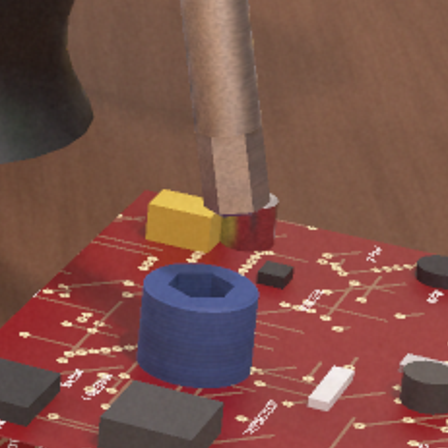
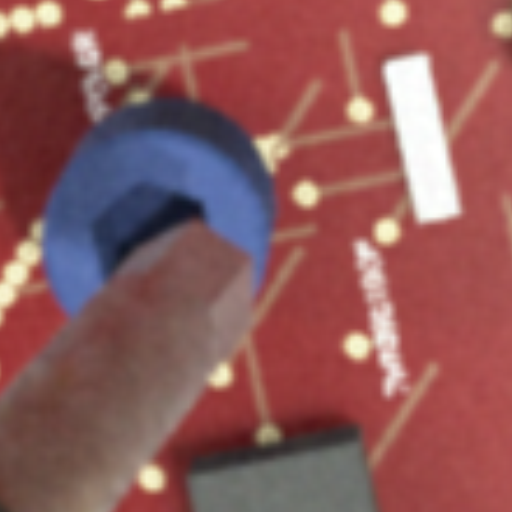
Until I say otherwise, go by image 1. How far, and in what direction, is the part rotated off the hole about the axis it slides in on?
13 degrees clockwise

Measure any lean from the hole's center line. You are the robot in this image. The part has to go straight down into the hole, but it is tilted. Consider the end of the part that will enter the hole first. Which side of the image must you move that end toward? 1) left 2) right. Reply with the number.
1

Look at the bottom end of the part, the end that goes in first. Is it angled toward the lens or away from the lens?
toward

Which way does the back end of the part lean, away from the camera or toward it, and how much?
Away from the camera, 2 degrees.

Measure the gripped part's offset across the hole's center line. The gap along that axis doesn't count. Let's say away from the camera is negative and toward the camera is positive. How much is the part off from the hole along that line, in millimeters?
+1.2 mm

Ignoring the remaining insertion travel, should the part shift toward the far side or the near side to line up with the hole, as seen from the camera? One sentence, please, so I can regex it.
It should shift toward the far side.

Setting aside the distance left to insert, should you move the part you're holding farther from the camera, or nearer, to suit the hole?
Farther

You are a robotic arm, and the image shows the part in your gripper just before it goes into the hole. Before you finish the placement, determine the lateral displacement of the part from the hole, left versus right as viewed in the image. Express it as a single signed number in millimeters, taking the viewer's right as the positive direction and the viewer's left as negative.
+3.3 mm
